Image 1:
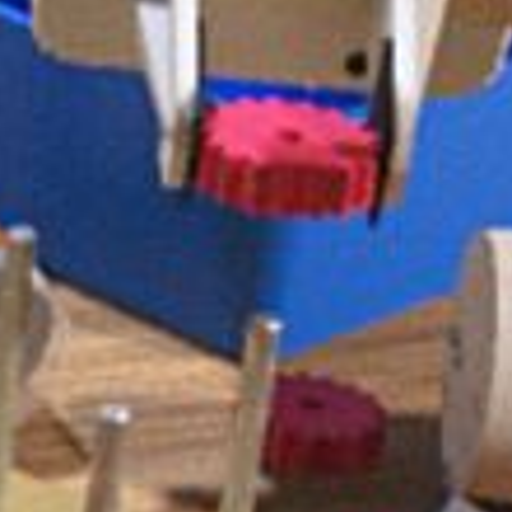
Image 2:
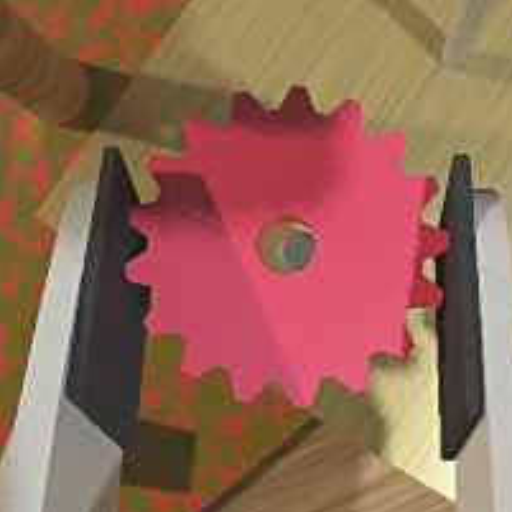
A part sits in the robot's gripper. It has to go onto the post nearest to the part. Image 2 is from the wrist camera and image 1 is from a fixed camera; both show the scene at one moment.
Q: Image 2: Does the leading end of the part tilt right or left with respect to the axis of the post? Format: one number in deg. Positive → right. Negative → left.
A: 0
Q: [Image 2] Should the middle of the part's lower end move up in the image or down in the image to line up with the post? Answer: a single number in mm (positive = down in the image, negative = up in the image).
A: -1.0
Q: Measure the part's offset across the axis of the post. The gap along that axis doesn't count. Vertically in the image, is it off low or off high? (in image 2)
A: Low
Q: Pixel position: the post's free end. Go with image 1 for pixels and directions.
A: (265,319)
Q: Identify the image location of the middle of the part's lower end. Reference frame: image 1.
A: (282,183)
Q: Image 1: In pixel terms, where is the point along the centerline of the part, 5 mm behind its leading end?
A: (286,155)
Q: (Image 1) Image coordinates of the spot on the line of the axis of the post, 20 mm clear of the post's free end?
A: (282,210)
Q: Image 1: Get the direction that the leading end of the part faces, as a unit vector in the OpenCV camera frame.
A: [-0.10, 0.86, 0.51]
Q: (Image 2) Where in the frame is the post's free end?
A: (299,250)
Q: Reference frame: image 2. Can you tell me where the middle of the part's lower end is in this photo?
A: (290,249)
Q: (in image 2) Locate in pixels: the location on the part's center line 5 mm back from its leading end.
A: (287,246)
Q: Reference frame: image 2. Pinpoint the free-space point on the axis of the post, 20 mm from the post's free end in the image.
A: (288,242)
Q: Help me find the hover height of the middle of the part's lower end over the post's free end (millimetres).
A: 24.6 mm
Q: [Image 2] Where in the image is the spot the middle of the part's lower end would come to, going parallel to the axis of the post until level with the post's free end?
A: (303,258)
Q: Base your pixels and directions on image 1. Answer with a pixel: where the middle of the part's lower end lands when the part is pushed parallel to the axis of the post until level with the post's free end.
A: (262,316)
